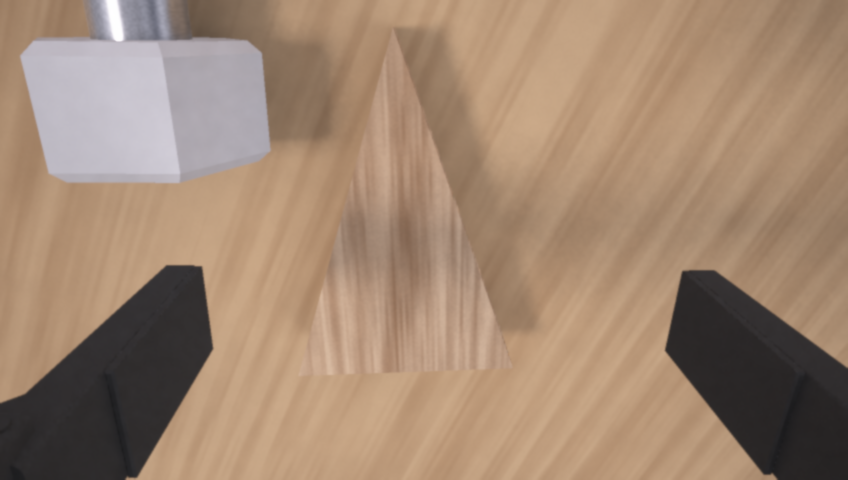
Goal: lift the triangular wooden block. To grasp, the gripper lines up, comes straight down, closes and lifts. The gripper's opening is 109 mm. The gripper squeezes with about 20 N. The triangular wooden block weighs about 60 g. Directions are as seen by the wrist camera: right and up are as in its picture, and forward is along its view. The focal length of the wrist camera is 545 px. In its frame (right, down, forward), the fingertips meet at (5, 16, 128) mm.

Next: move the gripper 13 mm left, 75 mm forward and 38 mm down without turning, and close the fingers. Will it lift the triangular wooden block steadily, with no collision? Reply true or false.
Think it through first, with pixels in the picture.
Open fingertips: (252, 386) and (545, 387)
Their height above the table: 11 mm
Way in: clear.
Between the pads: nothing. They close 4 mm to the side of it.
Answer: false
